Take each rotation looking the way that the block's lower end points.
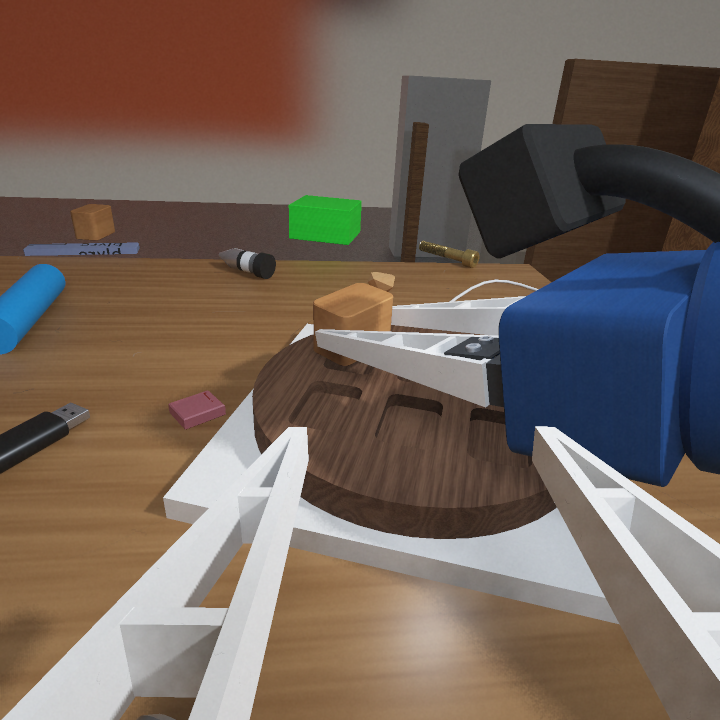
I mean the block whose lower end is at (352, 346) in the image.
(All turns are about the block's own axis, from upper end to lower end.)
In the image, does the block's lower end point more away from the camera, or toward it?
away
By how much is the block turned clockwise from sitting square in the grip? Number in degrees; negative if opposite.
0
